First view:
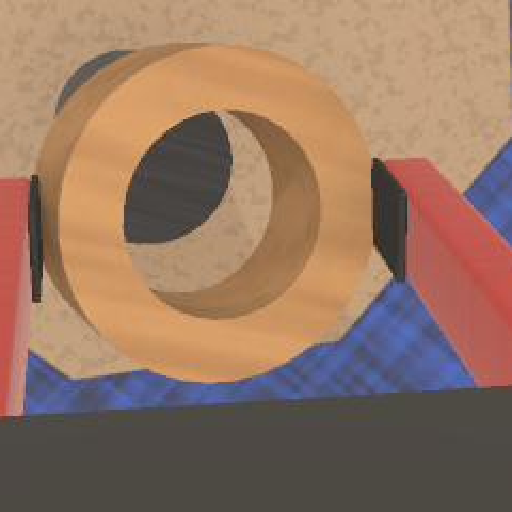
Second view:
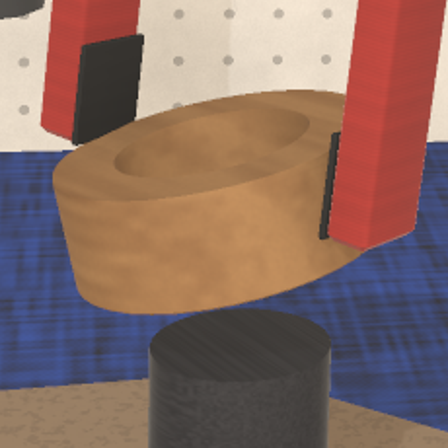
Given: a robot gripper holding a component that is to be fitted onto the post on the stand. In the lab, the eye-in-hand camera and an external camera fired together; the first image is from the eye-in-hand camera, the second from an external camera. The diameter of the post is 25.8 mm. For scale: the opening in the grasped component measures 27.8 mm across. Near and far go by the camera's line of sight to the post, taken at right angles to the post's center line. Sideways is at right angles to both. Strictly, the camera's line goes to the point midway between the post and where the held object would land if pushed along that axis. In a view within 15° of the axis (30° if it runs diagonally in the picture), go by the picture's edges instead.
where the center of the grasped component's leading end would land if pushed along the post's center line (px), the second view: (233, 335)

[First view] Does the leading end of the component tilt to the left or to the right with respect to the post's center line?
left

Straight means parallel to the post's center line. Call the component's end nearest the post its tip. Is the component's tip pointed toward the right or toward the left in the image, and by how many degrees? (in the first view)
Toward the left, 12°
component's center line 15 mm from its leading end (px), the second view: (214, 152)
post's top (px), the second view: (241, 343)

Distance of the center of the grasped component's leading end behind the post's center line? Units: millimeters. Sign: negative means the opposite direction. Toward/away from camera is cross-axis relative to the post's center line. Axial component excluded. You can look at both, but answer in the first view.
2.8

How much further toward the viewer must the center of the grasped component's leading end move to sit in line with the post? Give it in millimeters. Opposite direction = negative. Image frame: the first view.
2.8
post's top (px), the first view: (150, 164)
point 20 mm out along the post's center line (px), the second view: (244, 214)
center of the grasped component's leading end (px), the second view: (235, 249)
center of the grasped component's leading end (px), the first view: (183, 197)
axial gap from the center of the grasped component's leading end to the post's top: 13.5 mm
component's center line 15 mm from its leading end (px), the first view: (220, 213)
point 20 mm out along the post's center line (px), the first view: (169, 200)

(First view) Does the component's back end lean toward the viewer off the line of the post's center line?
yes

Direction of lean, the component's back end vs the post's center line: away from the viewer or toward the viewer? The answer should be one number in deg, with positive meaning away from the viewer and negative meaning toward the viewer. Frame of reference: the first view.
-2
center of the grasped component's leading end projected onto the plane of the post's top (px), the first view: (169, 173)
